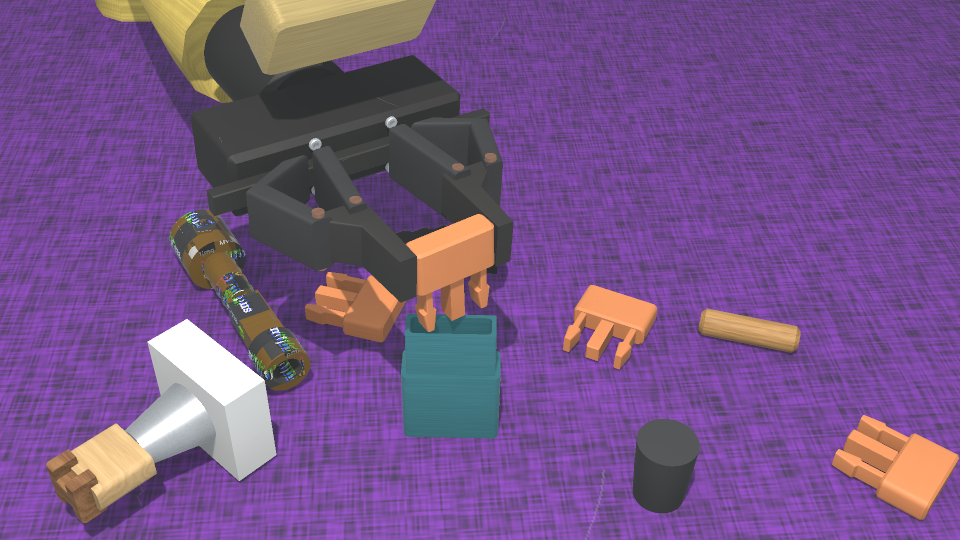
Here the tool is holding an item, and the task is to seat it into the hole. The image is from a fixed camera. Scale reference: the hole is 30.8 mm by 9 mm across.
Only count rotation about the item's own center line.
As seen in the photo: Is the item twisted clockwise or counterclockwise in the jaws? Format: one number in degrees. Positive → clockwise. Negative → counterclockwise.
0.1
